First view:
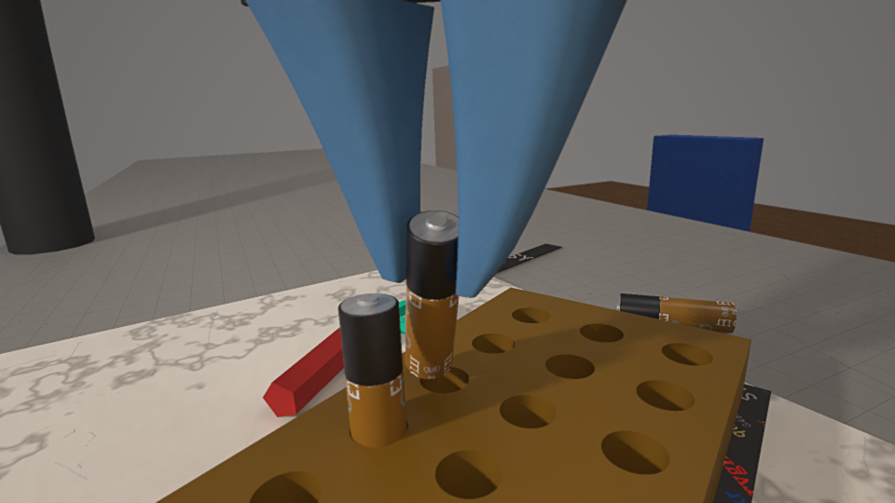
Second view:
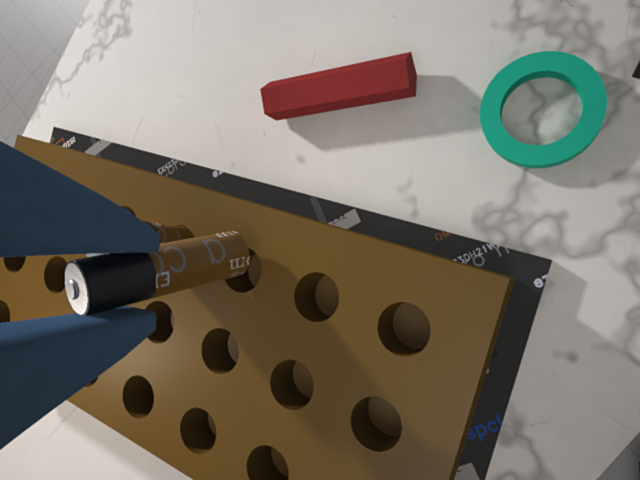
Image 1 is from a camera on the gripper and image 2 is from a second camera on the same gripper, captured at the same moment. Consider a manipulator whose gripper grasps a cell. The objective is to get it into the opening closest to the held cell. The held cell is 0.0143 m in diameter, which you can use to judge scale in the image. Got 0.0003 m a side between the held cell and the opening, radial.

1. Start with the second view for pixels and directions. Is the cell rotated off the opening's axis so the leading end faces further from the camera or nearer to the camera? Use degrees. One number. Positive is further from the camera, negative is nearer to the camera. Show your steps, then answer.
If it were straight, the cell would be seen about 34° from end-on
It's seen about 53° from end-on
Its rear end leans 53 - 34 = 19° further from the camera, so its leading end points nearer to the camera
So: -19
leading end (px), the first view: (428, 360)
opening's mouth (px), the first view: (444, 379)
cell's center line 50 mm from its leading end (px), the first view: (436, 225)
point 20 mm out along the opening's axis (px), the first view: (442, 318)
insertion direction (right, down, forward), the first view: [0.03, 0.96, 0.28]
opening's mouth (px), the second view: (241, 269)
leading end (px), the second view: (235, 253)
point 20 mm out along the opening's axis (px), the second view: (203, 269)
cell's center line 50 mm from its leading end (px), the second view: (75, 288)
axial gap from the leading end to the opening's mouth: 5.0 mm
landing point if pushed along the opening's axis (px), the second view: (244, 253)
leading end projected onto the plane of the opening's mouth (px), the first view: (429, 375)
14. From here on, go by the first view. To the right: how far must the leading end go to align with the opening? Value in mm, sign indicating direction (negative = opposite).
+4.5
